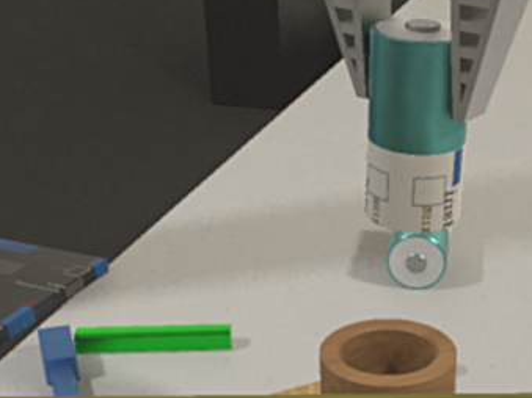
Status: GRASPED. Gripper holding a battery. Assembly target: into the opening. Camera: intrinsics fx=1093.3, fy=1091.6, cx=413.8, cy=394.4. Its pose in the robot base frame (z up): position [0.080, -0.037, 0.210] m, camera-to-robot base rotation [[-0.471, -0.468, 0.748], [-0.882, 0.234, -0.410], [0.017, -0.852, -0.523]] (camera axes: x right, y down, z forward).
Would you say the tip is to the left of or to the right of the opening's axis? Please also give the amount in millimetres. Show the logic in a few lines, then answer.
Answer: Tip at (412, 214), opening at (388, 349)
Gap along the axis ≈ 42.7 mm
Pushed straight in, it lands at (409, 349)
Its miss has a component of 21.8 px to the right
Scale that way ≈ 3.4 px/mm
Offset = 21.8 / 3.4 = 6.4 mm
Answer: 6.4 mm right
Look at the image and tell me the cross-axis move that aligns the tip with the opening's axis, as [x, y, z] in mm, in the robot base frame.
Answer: [3.0, 5.7, 0.0]
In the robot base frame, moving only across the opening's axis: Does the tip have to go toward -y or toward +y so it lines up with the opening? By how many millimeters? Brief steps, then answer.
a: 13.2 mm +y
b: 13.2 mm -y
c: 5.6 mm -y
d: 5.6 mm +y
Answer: Move to the right ≈ -6.4 mm, along [-0.47, -0.88, 0.00]
Move away from the viewer ≈ 0.0 mm, along [0.88, -0.47, 0.00]
y: -6.4 × -0.88 + 0.0 × -0.47 = 5.6 mm
Answer: d
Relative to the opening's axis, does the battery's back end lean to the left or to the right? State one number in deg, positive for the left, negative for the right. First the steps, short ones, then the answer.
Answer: Tip at (412, 214)
50 mm back along its center line: (422, 28)
If it were straight, that would be at (415, 26)
The difference has a component of 7.4 px to the right
At about 4.0 px/mm, that's 7.4 / 4.0 = 1.8 mm
Its back end leans asin(1.8 / 50) = 2° that way, so its tip points to the left
Answer: -2
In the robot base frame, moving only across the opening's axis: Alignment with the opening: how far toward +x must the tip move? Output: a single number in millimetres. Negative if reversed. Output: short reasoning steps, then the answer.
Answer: Move to the right ≈ -6.4 mm, along [-0.47, -0.88, 0.00]
Move away from the viewer ≈ 0.0 mm, along [0.88, -0.47, 0.00]
x: -6.4 × -0.47 + 0.0 × 0.88 = 3.0 mm
Answer: 3.0
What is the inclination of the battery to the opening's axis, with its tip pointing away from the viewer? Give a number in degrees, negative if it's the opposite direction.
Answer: 1
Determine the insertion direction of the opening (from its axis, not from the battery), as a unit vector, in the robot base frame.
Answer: [0.00, 0.00, -1.00]
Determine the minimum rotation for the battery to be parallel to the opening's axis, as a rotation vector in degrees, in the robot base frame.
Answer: [-1, 2, 0]
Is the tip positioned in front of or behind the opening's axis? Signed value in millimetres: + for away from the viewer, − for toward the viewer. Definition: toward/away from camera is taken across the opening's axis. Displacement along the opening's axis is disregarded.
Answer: 0.0
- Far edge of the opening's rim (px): (388, 327)
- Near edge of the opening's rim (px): (387, 374)
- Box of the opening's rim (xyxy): [340, 327, 435, 373]
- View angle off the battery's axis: 67°
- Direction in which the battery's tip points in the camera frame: [-0.05, 0.84, 0.54]
